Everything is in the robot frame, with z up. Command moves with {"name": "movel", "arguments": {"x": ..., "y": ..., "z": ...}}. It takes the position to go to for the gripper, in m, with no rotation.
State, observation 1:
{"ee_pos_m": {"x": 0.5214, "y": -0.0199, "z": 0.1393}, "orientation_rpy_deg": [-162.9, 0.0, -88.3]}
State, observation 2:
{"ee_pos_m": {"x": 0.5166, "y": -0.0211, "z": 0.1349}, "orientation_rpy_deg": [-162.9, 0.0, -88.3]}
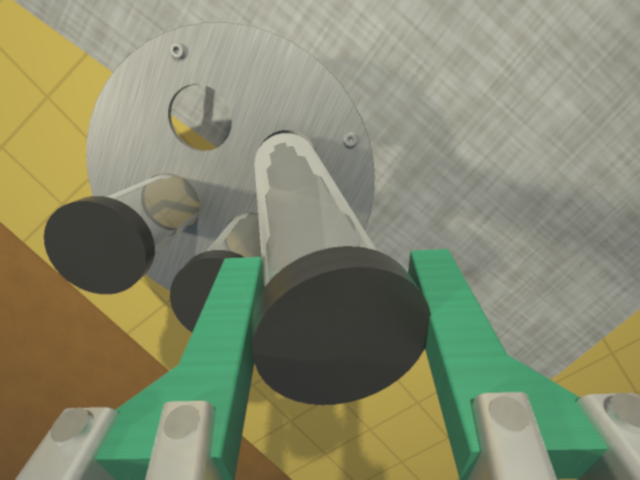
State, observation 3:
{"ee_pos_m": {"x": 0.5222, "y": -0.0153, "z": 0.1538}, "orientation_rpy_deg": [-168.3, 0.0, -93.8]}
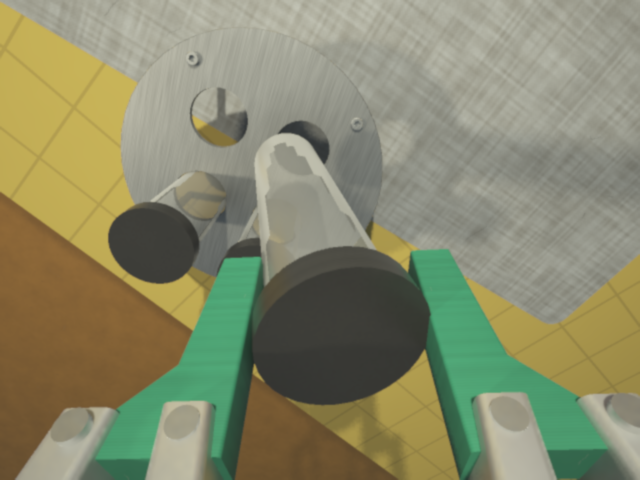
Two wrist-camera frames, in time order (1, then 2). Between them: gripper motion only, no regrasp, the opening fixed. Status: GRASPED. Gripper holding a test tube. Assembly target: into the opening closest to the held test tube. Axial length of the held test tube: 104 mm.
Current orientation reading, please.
[-168.3, 0.0, -93.8]
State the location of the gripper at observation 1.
{"x": 0.5214, "y": -0.0199, "z": 0.1393}
